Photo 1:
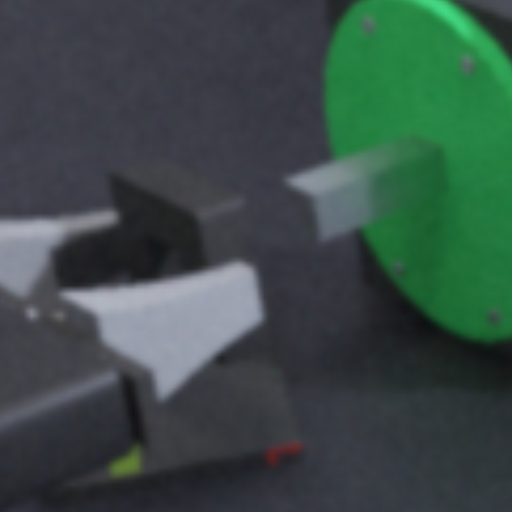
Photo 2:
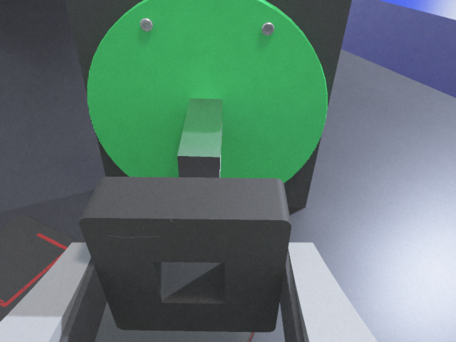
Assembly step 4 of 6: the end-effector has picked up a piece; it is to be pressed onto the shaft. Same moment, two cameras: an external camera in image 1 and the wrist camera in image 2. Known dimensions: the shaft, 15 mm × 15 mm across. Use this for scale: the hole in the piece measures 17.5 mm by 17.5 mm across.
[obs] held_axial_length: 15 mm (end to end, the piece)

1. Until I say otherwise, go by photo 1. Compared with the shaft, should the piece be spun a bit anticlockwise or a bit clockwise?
clockwise

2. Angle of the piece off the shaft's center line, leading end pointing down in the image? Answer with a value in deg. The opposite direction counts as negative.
0

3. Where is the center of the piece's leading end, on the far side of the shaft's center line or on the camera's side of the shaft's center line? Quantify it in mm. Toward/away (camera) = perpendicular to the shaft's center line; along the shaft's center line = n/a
0.6 mm to the camera's side
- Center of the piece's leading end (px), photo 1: [214, 251]
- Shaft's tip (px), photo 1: [302, 211]
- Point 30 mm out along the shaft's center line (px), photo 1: [212, 245]
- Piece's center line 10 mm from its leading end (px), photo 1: [182, 262]
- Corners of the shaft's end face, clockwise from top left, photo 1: [284, 180], [314, 195], [320, 241], [291, 226]
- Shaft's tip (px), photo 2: [199, 173]
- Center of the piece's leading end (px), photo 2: [196, 240]
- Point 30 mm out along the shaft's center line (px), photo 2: [191, 235]
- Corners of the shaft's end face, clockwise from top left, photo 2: [177, 155], [220, 157], [219, 189], [179, 188]
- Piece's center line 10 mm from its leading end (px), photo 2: [192, 268]
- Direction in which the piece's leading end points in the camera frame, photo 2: [0.02, -0.60, 0.80]
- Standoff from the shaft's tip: 30.5 mm
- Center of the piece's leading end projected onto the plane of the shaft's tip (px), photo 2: [202, 176]
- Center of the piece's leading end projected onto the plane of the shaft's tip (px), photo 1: [305, 216]

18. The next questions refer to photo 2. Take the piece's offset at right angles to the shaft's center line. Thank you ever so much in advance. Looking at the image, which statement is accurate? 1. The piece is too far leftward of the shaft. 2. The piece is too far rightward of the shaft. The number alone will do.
2

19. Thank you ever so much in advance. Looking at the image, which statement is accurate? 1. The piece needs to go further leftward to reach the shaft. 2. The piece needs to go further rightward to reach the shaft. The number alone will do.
1
